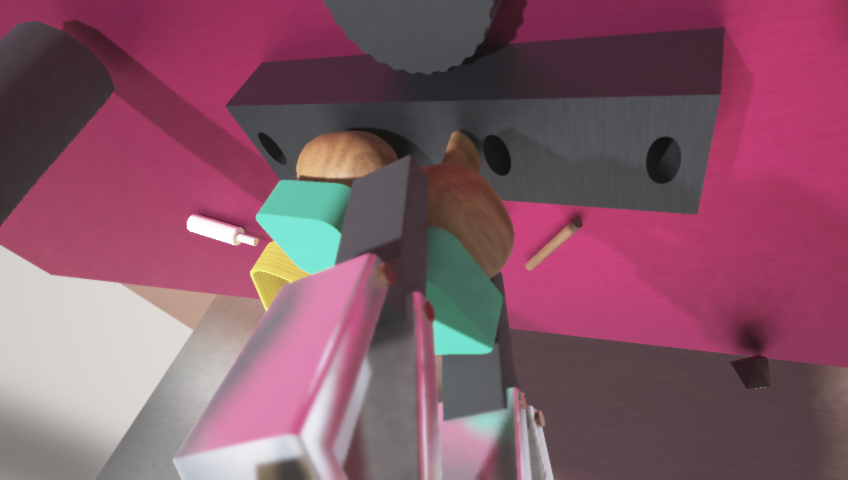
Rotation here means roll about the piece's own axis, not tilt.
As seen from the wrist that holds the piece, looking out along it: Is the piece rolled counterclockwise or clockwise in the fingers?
counterclockwise
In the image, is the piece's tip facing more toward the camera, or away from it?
away
